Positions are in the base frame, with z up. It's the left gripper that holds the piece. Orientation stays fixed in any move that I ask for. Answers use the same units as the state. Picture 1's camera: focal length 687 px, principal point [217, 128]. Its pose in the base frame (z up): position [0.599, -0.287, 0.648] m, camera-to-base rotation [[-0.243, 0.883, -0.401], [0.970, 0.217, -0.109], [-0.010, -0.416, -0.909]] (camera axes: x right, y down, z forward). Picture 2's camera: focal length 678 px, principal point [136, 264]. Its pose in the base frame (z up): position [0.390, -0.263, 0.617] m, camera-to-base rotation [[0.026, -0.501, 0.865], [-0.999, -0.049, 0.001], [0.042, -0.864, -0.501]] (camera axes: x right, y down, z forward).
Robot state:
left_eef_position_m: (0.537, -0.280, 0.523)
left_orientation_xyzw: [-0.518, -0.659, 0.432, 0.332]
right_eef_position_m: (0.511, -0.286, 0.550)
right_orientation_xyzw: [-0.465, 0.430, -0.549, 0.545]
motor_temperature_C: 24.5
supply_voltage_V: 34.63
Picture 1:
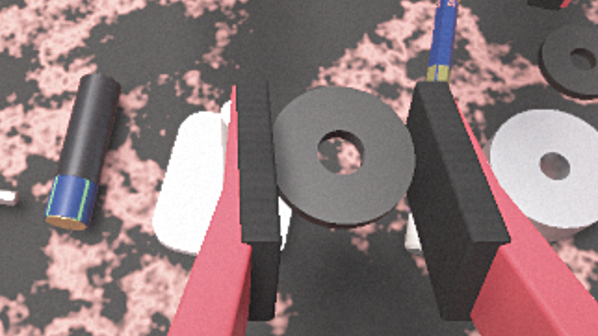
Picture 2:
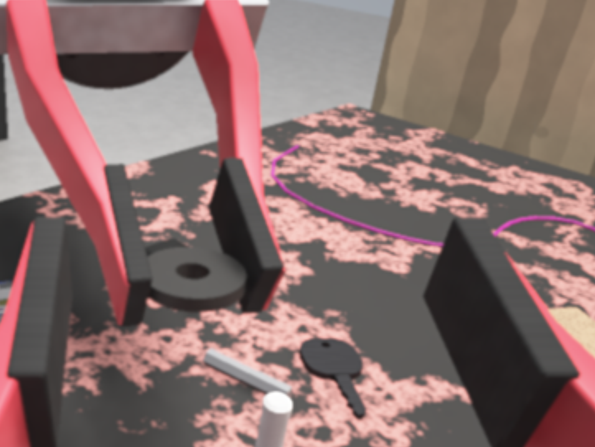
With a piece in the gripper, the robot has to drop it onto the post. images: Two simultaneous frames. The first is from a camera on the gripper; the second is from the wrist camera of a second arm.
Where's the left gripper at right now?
(0.537, -0.280, 0.523)
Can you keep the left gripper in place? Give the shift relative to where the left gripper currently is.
(0.000, 0.000, 0.000)
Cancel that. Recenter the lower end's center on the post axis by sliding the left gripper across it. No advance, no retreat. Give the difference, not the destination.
(-0.017, -0.024, 0.000)
